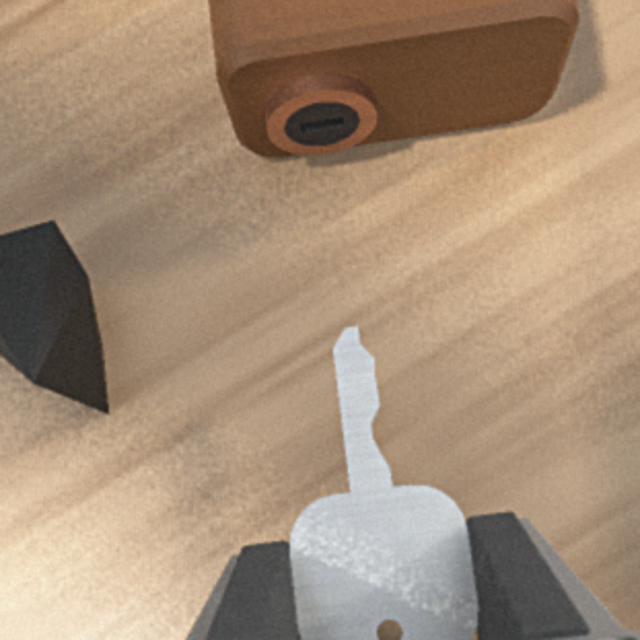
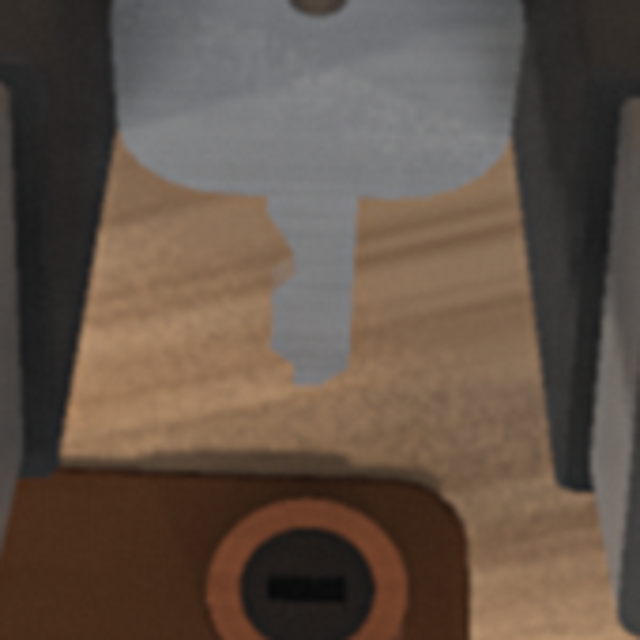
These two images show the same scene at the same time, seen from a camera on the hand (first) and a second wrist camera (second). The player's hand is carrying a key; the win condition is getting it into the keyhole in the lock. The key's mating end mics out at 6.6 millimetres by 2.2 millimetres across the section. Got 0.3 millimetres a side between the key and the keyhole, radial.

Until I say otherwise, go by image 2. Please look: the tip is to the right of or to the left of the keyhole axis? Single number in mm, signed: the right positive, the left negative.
-1
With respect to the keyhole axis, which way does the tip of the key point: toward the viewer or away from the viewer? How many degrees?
0 deg
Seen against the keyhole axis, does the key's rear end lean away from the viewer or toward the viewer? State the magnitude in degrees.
0 deg
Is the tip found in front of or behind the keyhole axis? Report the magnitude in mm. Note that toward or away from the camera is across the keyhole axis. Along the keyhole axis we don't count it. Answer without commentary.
0 mm
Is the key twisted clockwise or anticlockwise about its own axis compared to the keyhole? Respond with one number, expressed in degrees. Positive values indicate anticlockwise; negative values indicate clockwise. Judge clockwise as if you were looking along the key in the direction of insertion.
0
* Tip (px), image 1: (351, 329)
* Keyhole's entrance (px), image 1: (322, 124)
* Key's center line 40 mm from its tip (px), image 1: (382, 578)
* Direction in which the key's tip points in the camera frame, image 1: [-0.12, -0.99, 0.12]
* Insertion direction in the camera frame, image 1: [-0.12, -0.99, 0.12]
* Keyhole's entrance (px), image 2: (307, 588)
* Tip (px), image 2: (306, 375)
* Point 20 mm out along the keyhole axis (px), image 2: (310, 475)
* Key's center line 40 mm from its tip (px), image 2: (316, 58)
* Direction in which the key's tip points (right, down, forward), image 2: [-0.01, 0.67, 0.74]
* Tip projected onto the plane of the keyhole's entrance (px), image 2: (301, 583)
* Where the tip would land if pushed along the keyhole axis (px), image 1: (325, 126)
